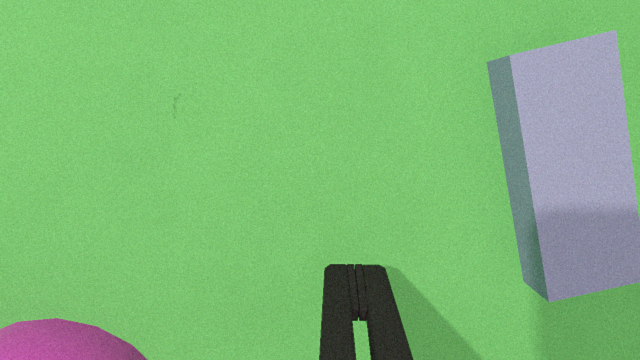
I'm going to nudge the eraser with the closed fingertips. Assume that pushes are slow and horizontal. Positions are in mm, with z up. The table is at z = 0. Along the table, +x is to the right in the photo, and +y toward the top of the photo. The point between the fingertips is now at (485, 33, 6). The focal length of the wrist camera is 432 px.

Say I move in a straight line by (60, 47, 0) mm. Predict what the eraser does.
It slides, and turns clockwise by about 45° (seen from above).

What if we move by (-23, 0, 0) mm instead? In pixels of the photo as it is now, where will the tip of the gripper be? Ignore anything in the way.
(260, 269)
